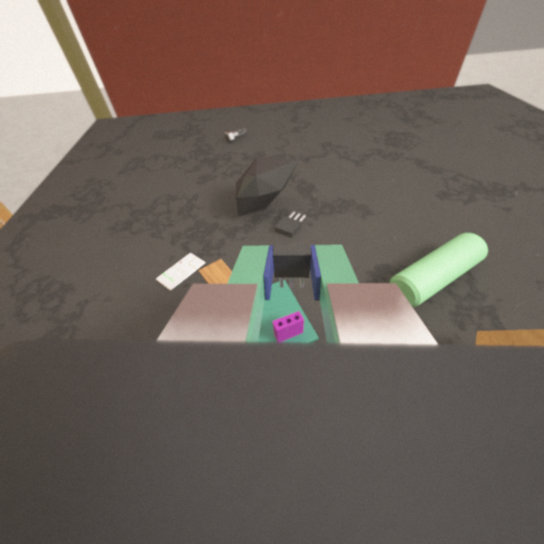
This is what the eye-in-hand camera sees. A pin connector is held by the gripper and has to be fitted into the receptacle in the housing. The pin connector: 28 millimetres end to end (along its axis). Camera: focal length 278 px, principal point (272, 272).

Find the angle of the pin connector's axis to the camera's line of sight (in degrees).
34°

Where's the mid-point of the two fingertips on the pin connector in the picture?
(291, 255)

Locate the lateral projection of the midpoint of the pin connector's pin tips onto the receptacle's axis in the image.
(287, 294)

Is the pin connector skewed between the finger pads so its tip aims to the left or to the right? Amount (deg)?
0°

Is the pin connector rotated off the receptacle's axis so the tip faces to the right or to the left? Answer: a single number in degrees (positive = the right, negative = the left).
0

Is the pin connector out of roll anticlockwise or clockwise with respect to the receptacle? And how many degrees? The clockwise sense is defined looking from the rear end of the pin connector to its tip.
Clockwise, 25°

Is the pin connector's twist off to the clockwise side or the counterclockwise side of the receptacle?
clockwise

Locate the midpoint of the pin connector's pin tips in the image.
(291, 286)

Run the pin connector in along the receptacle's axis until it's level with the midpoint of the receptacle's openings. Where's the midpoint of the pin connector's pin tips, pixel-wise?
(291, 312)

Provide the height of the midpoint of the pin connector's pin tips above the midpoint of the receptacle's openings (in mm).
25 mm

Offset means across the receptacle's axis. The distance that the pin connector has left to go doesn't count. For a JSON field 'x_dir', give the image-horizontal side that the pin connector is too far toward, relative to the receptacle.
right

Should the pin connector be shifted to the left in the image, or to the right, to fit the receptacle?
It should be shifted to the left.

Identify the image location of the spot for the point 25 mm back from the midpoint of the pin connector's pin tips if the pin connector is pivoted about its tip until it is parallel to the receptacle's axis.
(291, 250)

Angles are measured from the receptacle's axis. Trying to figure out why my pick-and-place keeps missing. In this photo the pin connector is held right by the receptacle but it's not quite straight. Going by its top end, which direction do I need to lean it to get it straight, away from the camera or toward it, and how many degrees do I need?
Away from the camera, 4°

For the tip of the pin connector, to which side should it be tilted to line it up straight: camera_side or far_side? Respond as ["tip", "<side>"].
["tip", "camera_side"]

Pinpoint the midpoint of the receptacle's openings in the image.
(288, 320)

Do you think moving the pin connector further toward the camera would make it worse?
No

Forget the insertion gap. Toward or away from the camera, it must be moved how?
Toward the camera

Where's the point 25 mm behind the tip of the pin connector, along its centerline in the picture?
(291, 253)

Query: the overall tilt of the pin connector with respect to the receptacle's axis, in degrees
4°
